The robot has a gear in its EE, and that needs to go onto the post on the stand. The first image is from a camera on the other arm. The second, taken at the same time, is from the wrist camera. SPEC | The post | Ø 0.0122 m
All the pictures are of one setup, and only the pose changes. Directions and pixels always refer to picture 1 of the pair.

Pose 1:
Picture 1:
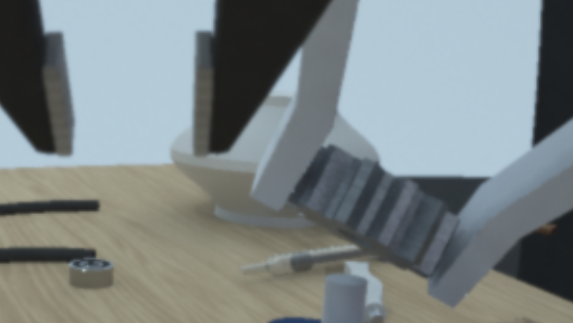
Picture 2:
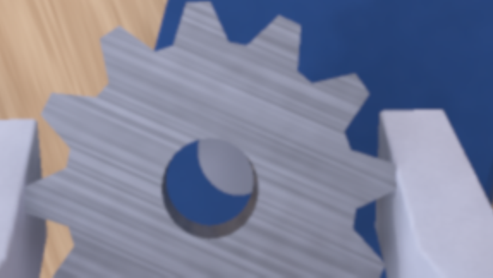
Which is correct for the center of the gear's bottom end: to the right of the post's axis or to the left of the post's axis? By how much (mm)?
1.6 mm right

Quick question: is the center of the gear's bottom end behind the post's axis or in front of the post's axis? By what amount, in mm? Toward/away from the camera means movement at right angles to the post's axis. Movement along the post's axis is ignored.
0.4 mm in front

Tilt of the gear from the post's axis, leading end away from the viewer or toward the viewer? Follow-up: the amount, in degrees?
17° toward

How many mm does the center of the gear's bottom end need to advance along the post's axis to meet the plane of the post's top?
11.8 mm

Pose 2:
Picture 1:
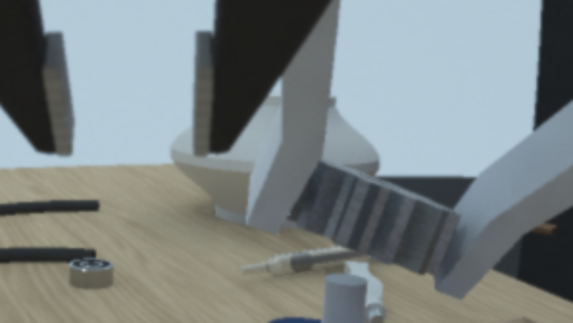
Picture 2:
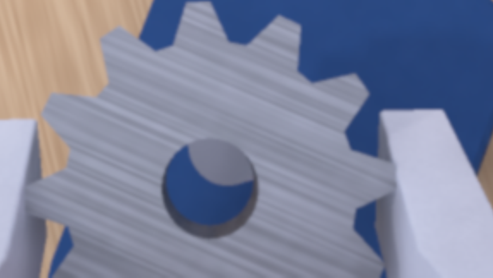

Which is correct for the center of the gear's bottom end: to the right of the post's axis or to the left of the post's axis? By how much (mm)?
2.1 mm right

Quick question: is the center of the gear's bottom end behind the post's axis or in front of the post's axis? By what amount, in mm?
4.0 mm in front

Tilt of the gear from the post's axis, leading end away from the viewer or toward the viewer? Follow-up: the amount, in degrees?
5° toward

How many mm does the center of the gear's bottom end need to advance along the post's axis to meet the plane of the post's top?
11.7 mm

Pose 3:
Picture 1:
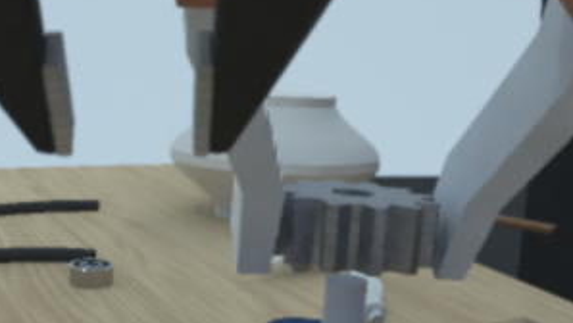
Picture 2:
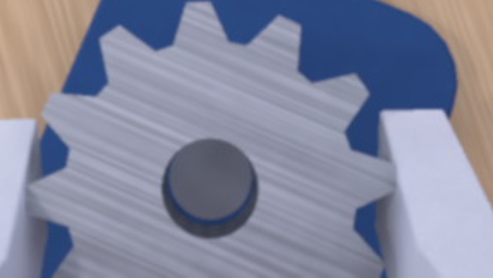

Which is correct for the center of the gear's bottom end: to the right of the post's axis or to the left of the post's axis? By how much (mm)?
0.0 mm

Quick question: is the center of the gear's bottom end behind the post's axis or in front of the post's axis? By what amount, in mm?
0.1 mm in front

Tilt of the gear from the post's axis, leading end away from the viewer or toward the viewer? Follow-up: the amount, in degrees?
0°

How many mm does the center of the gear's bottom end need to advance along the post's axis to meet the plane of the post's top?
7.0 mm

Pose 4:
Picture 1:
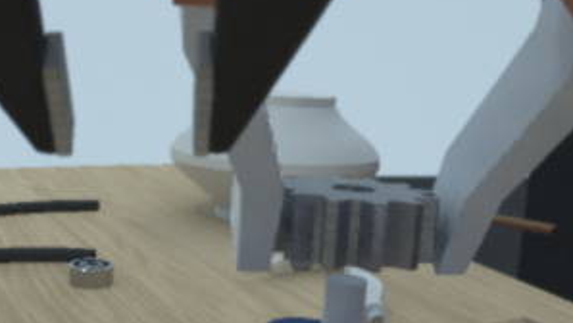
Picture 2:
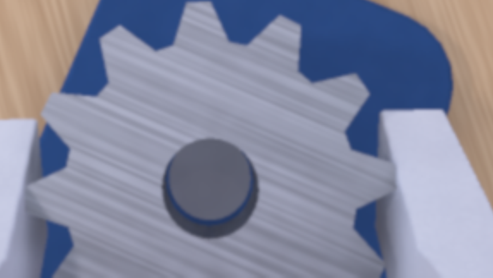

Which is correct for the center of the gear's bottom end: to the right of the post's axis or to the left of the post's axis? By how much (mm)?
0.1 mm left

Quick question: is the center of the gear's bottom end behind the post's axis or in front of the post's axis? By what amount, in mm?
0.1 mm behind

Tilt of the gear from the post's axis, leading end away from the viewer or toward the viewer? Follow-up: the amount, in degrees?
0°

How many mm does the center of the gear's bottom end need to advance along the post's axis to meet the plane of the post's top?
8.1 mm
